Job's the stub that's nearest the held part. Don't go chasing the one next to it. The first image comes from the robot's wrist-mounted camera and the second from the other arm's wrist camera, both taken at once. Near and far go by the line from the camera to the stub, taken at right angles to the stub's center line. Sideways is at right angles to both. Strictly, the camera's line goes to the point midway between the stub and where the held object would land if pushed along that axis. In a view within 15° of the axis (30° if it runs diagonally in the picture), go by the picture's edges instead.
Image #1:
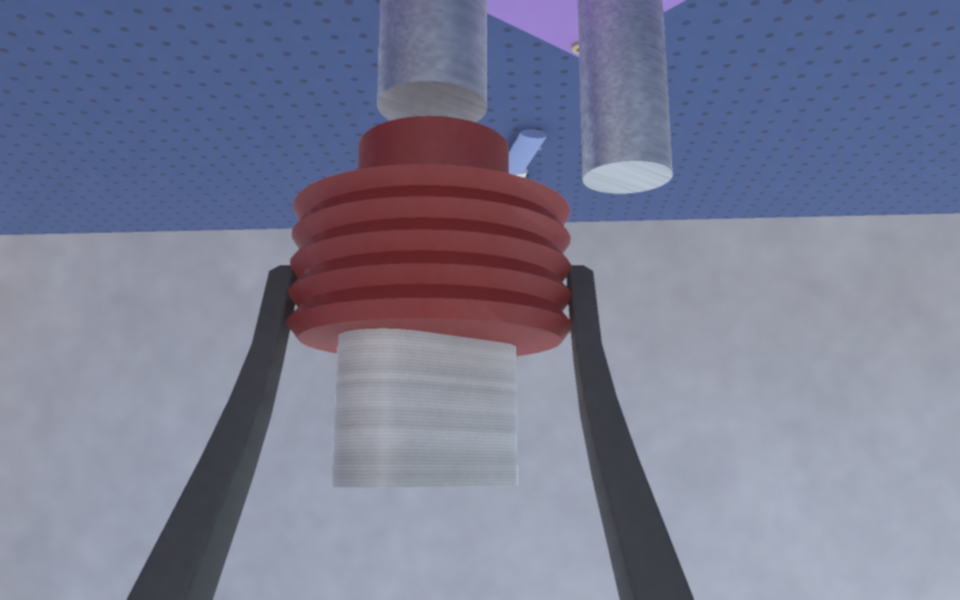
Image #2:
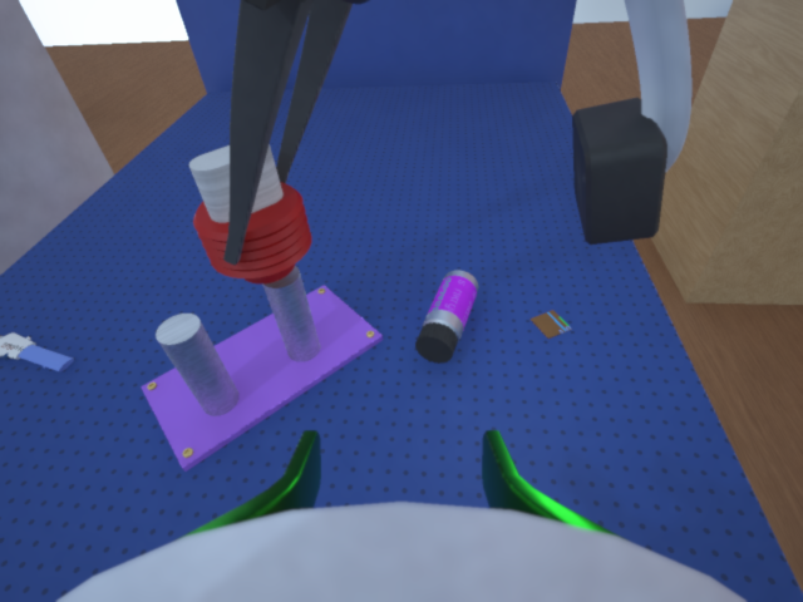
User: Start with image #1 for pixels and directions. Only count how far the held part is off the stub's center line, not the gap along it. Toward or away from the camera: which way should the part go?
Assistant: Toward the camera
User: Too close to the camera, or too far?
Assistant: Too far.
